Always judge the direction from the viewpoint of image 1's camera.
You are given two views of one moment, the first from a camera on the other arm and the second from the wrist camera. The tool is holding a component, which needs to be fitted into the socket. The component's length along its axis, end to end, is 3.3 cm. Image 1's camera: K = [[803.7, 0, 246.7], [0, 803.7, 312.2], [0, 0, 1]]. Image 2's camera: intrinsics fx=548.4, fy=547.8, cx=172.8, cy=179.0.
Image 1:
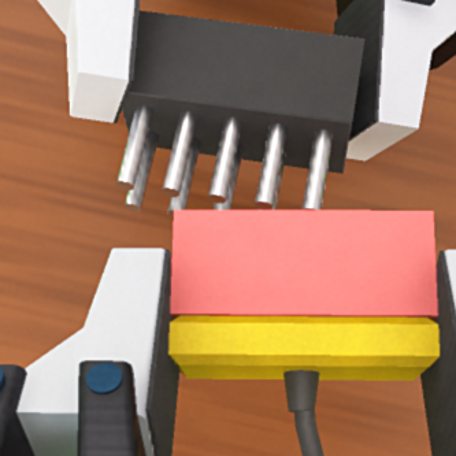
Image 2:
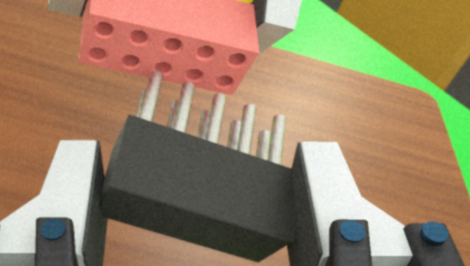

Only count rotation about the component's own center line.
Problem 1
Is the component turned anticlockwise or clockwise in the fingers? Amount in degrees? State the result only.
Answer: anticlockwise, 18 degrees

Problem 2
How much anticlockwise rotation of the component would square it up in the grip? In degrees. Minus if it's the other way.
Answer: -18
